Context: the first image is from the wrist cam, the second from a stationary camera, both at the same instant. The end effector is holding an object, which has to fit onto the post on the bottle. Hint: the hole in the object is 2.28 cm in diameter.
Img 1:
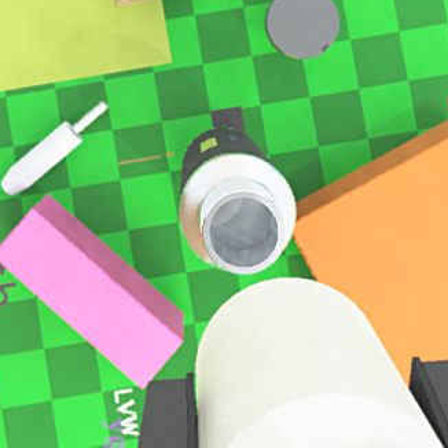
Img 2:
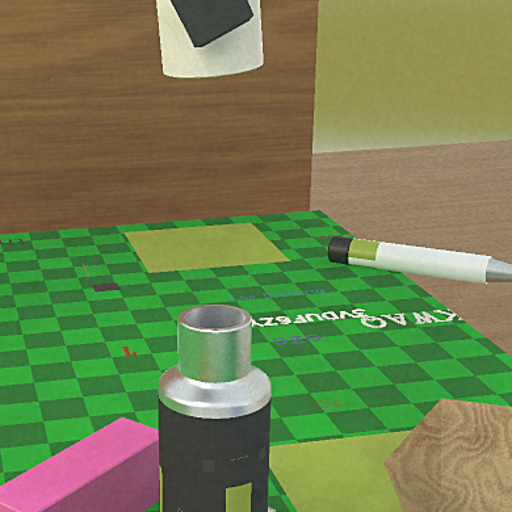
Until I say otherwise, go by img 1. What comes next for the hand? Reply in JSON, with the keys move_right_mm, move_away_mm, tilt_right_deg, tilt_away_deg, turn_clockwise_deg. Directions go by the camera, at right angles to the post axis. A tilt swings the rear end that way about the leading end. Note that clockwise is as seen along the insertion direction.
{"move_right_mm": 0.1, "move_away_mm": -1.0, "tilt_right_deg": 1, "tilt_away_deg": -5, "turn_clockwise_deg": 0}
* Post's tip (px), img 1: [244, 232]
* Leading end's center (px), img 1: [288, 368]
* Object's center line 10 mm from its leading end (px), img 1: [300, 410]
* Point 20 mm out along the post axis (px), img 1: [251, 254]
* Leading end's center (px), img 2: [213, 68]
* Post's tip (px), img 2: [214, 317]
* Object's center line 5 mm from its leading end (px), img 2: [211, 49]
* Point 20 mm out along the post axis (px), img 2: [215, 253]
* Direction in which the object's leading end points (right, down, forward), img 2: [0.11, 0.92, 0.39]
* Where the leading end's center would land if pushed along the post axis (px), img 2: [211, 317]
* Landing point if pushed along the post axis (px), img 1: [244, 236]
